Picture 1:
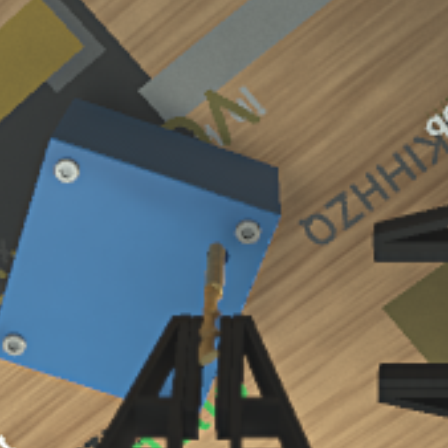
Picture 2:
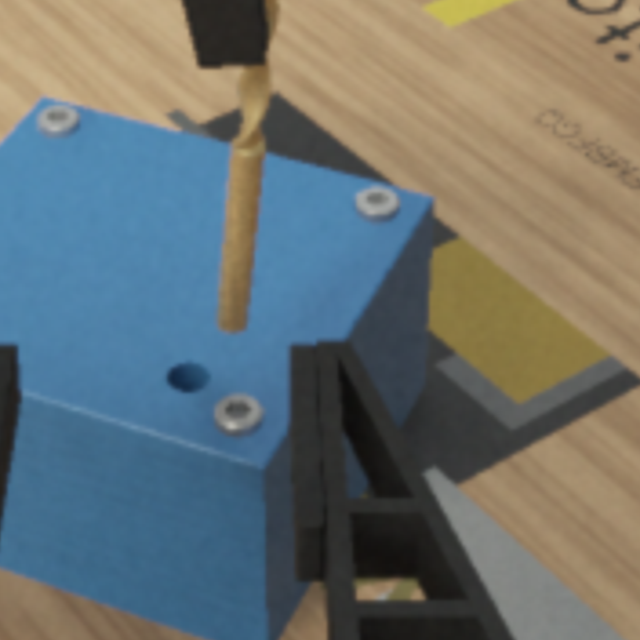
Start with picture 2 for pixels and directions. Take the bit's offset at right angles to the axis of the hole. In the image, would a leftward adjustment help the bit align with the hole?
Yes
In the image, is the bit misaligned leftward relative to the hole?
No
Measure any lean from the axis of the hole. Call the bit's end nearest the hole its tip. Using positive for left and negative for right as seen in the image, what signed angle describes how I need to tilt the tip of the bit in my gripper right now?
-5°
